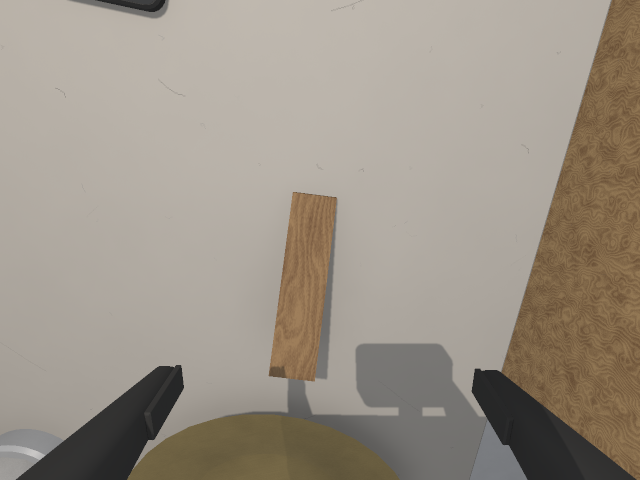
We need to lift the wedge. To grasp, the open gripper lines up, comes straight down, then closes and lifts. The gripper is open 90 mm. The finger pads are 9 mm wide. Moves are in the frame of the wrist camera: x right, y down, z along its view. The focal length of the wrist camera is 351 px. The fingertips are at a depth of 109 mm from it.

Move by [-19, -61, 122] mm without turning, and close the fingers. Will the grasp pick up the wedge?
No.
